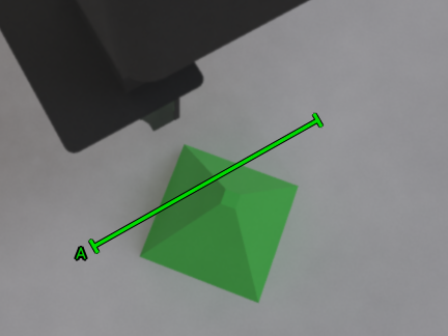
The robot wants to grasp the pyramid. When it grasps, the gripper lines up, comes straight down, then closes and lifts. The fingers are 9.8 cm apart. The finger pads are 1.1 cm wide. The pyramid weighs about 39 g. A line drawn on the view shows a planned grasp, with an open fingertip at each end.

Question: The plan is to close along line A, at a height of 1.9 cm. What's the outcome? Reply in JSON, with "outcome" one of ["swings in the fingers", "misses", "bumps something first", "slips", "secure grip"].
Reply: {"outcome": "slips"}
